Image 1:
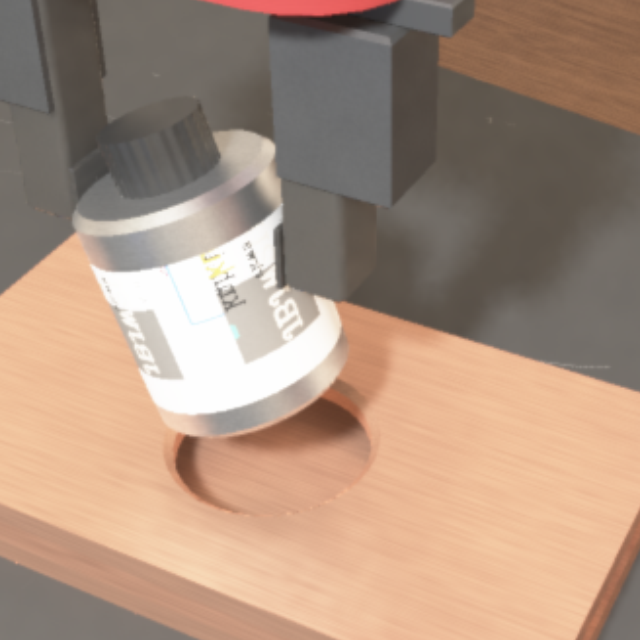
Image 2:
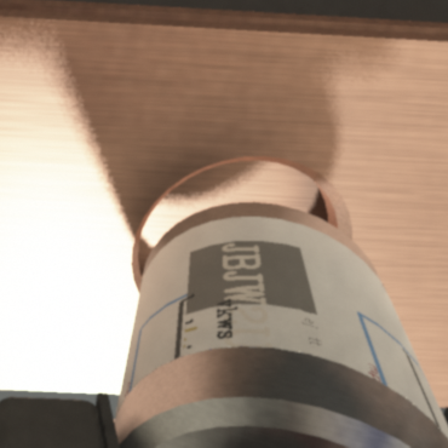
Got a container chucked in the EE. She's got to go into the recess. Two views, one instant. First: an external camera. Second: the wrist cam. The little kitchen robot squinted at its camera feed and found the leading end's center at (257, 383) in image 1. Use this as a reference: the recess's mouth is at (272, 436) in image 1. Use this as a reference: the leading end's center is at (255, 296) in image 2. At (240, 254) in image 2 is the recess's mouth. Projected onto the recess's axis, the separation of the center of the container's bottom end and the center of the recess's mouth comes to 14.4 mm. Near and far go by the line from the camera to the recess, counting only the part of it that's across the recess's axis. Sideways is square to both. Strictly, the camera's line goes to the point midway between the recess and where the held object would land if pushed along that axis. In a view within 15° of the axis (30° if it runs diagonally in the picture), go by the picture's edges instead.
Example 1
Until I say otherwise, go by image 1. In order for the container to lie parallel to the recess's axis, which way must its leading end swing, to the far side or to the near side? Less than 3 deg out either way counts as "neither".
Far side
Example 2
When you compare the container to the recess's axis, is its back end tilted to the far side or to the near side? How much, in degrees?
Far side, 13 deg
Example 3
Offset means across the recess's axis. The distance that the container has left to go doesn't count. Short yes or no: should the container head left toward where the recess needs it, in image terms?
No
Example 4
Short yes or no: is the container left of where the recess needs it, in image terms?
Yes
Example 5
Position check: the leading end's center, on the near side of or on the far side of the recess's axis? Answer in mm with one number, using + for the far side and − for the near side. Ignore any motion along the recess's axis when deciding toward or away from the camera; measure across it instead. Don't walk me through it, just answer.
2
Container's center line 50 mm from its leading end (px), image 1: (172, 180)
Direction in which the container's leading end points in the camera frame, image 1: [0.29, 0.84, 0.45]
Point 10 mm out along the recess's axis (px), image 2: (259, 284)
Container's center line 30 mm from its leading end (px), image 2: (268, 417)
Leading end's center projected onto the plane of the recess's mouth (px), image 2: (228, 252)
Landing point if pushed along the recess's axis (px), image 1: (262, 431)
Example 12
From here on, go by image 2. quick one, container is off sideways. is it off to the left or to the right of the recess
to the left
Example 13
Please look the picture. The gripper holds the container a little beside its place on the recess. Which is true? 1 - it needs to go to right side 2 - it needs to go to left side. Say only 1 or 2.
1
